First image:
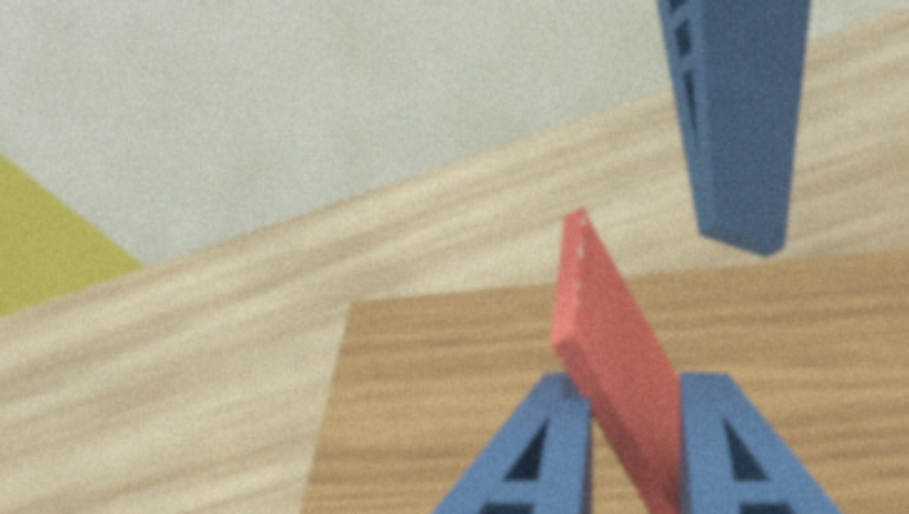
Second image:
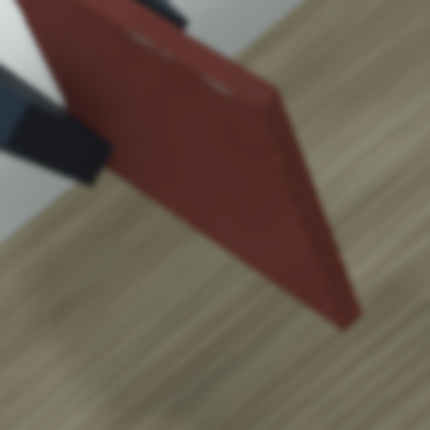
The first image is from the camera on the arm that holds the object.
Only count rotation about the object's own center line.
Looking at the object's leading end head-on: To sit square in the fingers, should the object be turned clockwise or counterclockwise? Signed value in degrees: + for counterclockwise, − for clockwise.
27

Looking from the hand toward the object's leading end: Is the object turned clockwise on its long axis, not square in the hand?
No

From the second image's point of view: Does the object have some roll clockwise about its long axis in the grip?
Yes

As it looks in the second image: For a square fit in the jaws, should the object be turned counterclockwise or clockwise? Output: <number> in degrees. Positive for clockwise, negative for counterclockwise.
-27

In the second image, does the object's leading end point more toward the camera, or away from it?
Toward
